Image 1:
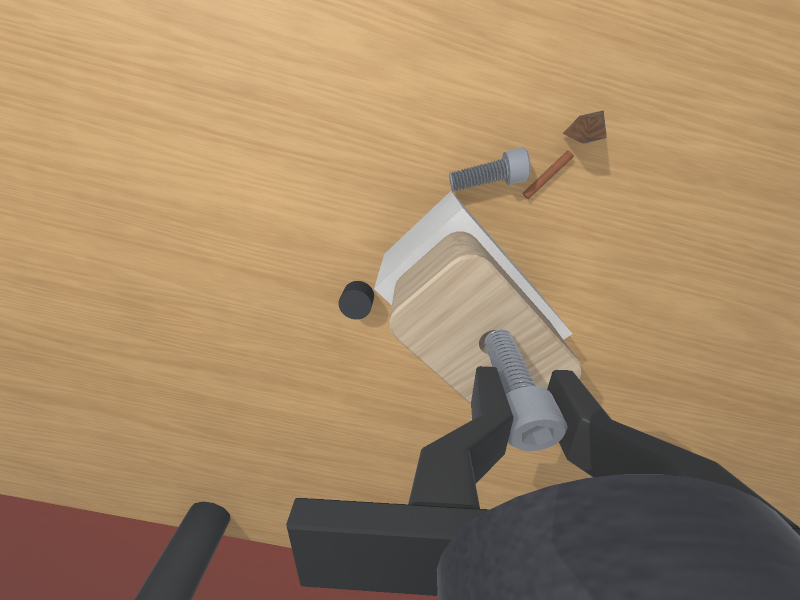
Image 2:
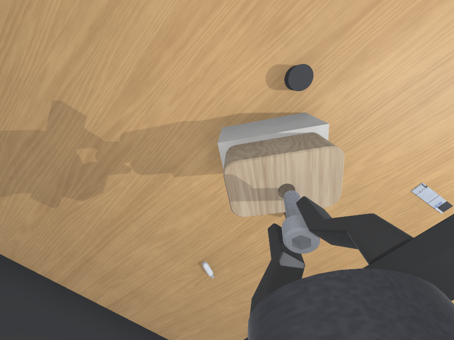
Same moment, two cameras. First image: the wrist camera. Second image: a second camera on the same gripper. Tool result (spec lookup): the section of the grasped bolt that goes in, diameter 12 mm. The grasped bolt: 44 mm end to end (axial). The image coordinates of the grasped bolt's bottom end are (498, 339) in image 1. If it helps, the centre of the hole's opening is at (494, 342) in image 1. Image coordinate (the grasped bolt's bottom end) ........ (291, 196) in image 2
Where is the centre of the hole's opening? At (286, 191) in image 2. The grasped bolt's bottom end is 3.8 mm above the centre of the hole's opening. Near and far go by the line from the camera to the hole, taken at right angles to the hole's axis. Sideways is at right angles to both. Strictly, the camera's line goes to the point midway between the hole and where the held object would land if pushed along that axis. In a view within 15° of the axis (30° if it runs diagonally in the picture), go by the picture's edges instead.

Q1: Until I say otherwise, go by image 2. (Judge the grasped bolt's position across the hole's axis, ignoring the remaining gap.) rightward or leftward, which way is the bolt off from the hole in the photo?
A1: rightward
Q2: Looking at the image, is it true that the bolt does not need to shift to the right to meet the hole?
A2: Yes
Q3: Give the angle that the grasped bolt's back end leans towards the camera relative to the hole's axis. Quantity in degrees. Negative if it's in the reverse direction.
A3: +5.0
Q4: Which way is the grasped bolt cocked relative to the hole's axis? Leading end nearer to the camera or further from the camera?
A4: Further
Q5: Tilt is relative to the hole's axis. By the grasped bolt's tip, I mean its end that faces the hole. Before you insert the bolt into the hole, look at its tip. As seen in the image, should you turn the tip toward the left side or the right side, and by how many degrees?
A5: The left side, 7.0 degrees
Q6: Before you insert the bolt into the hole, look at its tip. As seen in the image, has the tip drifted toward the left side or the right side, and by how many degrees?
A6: The right side, 7.0 degrees
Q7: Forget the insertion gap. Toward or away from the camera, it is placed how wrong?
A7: Too far away from the camera
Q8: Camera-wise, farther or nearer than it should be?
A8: Farther
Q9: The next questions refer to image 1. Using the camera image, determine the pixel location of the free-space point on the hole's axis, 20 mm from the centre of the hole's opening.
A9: (505, 372)
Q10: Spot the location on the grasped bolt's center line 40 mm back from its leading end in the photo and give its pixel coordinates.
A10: (532, 423)
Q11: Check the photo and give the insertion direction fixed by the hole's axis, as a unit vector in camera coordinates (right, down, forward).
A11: [0.05, -0.44, 0.90]
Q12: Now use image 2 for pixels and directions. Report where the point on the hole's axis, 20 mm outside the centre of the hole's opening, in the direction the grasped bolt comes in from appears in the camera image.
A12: (293, 207)
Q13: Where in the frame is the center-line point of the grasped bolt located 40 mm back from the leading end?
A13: (300, 236)
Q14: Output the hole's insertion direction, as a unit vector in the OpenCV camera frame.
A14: [0.05, -0.44, 0.90]
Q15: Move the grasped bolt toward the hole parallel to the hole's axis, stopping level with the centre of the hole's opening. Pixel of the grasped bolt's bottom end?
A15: (290, 193)
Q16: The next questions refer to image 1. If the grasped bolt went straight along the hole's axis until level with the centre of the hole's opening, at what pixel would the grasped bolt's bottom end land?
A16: (496, 334)
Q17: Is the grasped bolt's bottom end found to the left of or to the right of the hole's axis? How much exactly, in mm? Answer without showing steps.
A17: Right, 2.0 mm
